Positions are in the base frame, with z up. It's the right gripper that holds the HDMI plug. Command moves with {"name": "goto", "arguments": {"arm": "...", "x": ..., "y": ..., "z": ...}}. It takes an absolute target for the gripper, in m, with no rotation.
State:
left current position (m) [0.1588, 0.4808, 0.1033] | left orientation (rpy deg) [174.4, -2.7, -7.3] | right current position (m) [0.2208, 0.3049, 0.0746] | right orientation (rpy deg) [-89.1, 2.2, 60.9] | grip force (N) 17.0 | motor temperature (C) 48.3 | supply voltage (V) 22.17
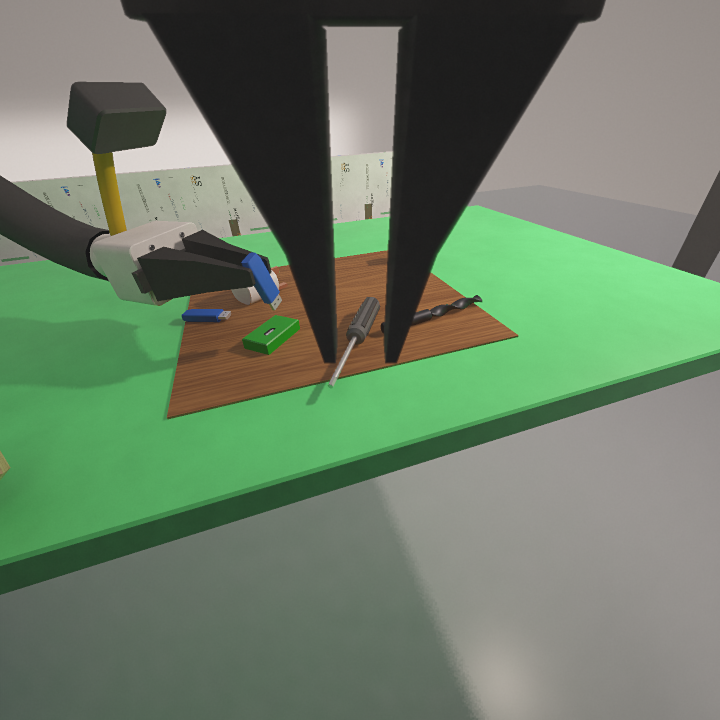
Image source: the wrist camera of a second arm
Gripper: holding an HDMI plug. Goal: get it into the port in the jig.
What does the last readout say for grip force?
17.0 N
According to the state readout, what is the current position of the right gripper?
[0.2208, 0.3049, 0.0746]
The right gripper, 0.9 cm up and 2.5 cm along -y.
{"name": "goto", "arguments": {"arm": "right", "x": 0.2208, "y": 0.2799, "z": 0.0836}}
